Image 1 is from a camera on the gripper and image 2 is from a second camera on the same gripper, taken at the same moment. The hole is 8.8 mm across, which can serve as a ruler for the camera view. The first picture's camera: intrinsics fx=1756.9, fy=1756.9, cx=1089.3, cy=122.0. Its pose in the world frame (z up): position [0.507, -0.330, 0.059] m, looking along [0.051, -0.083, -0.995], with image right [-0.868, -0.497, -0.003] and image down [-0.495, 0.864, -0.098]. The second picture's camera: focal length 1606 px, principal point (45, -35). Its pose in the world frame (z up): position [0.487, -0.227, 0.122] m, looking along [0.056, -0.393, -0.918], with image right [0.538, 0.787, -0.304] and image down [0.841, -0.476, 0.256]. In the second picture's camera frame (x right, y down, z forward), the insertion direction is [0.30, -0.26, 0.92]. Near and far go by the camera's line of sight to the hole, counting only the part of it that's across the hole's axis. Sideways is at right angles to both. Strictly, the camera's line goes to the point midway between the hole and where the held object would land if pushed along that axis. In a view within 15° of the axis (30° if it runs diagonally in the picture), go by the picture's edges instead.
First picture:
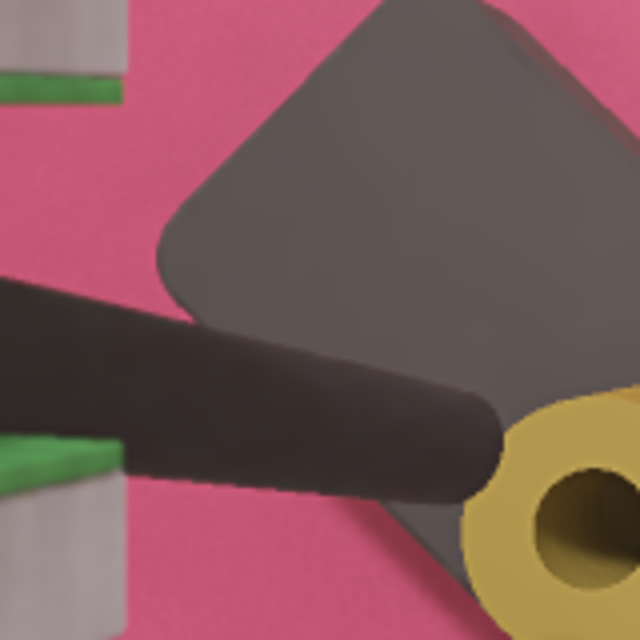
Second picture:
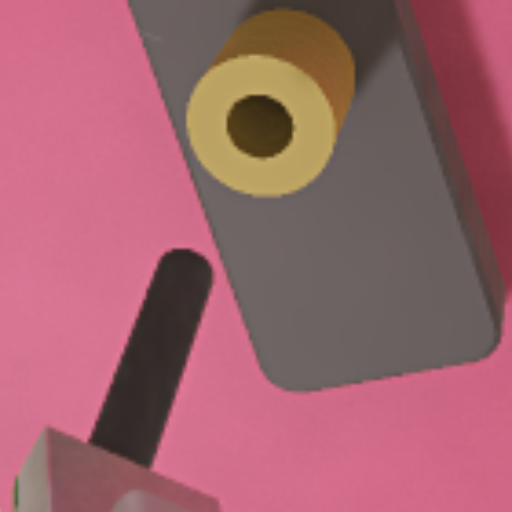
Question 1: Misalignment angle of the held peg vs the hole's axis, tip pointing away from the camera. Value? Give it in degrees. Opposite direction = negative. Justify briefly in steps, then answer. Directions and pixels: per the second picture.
Tip at (186, 269)
20 mm back along its center line: (146, 382)
If it were straight, that would be at (143, 352)
The difference has a component of 26.8 px away from the camera
At about 8.28 px/mm, that's 26.8 / 8.28 = 3.2 mm
Its rear end leans asin(3.2 / 20) = 9° that way, so its tip points toward the camera
Answer: -9

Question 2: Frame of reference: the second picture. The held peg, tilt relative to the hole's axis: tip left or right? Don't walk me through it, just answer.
left

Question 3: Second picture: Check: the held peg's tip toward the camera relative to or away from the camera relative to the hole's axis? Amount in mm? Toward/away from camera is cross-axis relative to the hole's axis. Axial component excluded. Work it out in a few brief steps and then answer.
The second picture: tip at (186, 269), hole at (259, 126)
The first picture: tip at (452, 447), hole at (592, 529)
Let g be the gap along the axis, d the offset away from the second picture's camera, and s the offset to the right in the second picture
s ≈ 0.2 mm
In the second picture it looks 18.4 mm out along the axis: 0.39 g + 0.92 d = 18.4
In the first picture it looks 5.3 mm out along the axis: 0.3 g - 0.36 d + 0.88 s = 5.3
Solving: g = 27.2 mm, d = 8.5 mm
Answer: away, 8.5 mm
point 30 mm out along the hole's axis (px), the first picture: (440, 599)
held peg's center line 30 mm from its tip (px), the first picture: (134, 393)
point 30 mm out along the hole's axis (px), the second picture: (210, 219)
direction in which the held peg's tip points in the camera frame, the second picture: [0.29, -0.43, 0.86]
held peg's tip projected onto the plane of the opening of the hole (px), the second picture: (234, 178)
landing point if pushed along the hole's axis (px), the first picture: (588, 415)

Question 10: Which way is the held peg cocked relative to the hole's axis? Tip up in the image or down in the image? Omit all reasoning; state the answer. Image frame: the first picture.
down

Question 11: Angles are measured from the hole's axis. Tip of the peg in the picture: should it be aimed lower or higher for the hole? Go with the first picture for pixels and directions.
higher
